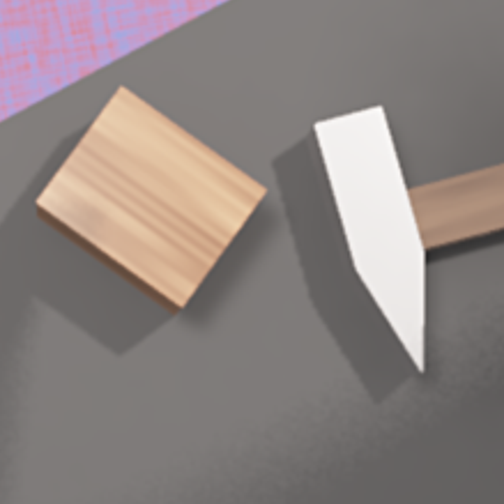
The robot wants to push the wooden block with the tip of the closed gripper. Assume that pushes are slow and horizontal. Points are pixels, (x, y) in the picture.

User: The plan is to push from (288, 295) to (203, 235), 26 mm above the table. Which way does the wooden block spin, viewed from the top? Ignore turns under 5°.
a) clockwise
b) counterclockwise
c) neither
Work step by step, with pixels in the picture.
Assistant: In the picture, it goes mostly left.
The center of mass is at (148, 203). Projected to the push's height, it's at (150, 198).
The push's line passes through the center of mass.
Pushing left, through the center of mass, slides it with almost no turn.
Answer: c
